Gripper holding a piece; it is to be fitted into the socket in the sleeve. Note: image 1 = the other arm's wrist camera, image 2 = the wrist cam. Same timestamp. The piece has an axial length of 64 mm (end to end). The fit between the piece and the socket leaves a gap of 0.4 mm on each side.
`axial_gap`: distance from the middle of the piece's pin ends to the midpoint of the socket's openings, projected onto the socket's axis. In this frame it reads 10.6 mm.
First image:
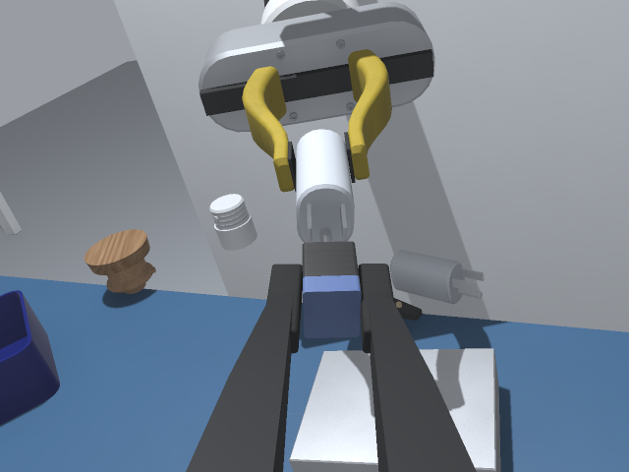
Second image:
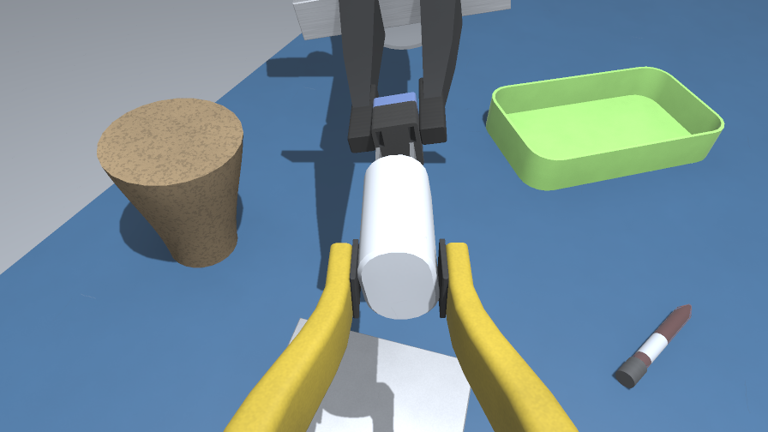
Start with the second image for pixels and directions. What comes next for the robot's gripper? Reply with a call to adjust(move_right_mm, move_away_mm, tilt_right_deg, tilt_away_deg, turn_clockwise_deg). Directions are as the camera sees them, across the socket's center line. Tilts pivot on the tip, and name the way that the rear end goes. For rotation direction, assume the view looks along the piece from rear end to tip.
adjust(0.0, 0.2, 0, 0, 0)
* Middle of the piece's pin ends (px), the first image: [327, 246]
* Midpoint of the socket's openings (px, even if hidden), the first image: [328, 264]
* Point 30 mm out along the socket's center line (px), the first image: [325, 216]
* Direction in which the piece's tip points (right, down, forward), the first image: [0.03, 0.59, -0.81]
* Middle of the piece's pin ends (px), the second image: [398, 162]
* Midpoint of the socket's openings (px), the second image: [398, 148]
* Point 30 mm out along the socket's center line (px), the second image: [398, 194]
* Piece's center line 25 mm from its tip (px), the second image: [398, 203]
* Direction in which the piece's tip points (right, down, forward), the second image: [0.01, -0.64, 0.76]
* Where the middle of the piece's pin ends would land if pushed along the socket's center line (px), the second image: [398, 147]
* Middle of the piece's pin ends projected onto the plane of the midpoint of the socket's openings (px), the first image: [328, 264]
